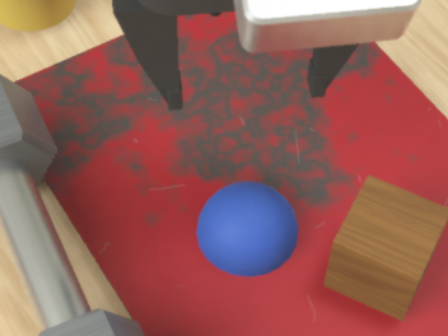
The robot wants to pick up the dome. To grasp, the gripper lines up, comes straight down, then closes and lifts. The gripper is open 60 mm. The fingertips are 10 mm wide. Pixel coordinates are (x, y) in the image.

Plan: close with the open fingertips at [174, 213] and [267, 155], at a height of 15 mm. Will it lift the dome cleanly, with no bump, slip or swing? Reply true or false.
false
